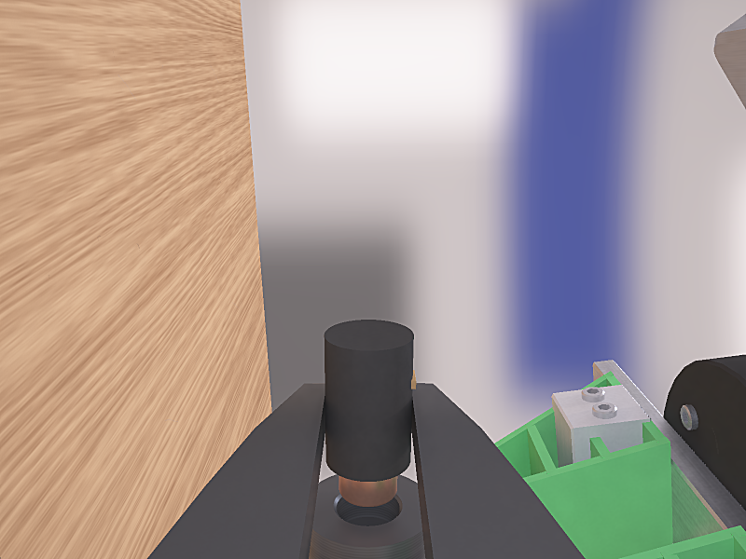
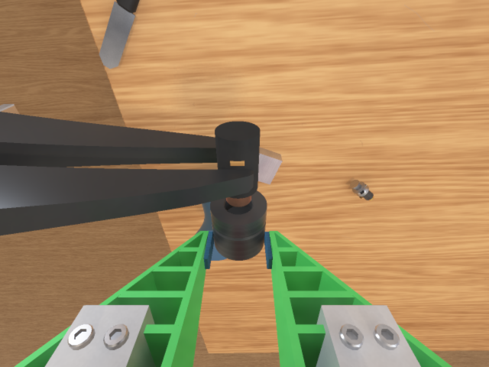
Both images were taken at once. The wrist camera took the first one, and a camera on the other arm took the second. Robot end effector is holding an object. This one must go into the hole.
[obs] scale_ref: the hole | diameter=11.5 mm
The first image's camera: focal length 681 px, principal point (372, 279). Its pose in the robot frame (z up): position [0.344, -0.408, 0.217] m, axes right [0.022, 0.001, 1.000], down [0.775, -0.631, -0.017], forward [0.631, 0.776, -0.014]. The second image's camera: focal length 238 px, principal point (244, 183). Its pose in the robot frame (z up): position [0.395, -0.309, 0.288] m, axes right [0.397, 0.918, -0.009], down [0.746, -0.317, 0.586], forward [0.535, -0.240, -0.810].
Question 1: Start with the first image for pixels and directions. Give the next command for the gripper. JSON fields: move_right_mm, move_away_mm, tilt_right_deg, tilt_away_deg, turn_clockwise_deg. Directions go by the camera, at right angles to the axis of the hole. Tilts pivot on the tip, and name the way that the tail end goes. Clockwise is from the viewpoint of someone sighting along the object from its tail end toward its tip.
{"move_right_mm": 0.0, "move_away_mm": -0.1, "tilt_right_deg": 0, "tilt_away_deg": 0, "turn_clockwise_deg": 0}
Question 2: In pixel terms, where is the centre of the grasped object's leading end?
(368, 490)
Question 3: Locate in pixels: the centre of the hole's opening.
(368, 504)
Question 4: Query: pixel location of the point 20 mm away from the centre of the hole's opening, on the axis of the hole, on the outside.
(368, 403)
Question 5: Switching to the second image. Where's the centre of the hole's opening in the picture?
(238, 203)
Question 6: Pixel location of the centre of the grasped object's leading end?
(238, 198)
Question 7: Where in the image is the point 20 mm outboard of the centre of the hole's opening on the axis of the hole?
(237, 162)
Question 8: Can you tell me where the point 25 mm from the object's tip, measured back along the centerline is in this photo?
(237, 143)
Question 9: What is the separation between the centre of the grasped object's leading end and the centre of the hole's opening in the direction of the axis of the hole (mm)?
2.9 mm
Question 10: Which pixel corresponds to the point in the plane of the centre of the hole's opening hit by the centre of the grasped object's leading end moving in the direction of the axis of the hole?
(238, 203)
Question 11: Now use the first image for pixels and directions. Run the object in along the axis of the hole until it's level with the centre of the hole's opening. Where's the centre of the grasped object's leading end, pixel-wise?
(368, 504)
